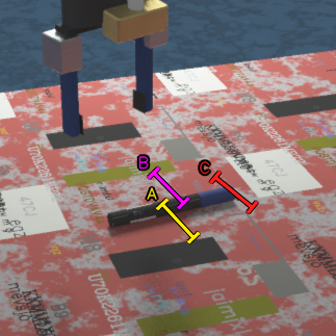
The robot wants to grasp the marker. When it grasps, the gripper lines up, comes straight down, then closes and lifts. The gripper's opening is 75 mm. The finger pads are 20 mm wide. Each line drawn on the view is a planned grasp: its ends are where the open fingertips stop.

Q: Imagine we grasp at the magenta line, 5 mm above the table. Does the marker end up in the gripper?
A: No
